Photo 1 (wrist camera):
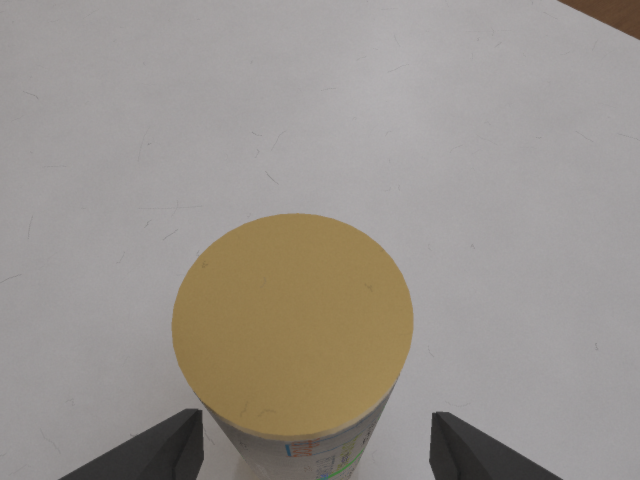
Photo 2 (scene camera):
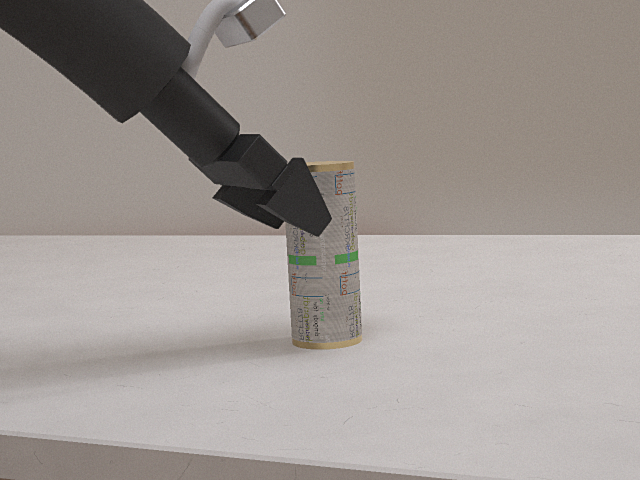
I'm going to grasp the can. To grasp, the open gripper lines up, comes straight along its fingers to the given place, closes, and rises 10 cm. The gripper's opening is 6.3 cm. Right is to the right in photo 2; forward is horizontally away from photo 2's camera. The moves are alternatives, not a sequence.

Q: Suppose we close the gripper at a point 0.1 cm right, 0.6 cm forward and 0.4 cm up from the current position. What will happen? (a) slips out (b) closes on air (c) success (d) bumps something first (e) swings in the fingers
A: c

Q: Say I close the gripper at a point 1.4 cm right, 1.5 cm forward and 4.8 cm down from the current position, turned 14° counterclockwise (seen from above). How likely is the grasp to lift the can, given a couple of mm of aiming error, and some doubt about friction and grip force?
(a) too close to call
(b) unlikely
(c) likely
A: c

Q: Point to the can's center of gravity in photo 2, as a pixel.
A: (322, 253)

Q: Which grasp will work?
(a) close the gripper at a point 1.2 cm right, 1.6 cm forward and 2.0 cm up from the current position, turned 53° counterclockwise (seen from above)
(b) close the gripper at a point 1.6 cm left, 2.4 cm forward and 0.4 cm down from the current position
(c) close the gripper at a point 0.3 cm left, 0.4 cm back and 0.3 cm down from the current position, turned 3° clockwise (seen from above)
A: (a)

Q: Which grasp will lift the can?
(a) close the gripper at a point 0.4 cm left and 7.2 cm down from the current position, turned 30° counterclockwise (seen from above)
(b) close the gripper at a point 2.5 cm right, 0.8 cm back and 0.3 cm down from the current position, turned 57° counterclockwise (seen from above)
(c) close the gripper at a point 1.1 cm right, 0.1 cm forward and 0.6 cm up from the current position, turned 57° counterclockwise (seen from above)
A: (c)

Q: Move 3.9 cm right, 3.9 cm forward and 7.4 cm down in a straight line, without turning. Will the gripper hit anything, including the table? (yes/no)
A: yes

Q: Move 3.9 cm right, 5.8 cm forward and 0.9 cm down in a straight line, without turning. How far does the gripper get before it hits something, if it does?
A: About 2.4 cm

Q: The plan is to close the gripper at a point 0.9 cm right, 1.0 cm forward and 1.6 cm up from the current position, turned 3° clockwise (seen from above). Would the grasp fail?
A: No.

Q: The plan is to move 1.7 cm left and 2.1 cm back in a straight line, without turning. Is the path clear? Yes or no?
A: Yes

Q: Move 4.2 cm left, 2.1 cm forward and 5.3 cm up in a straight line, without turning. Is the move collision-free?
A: Yes
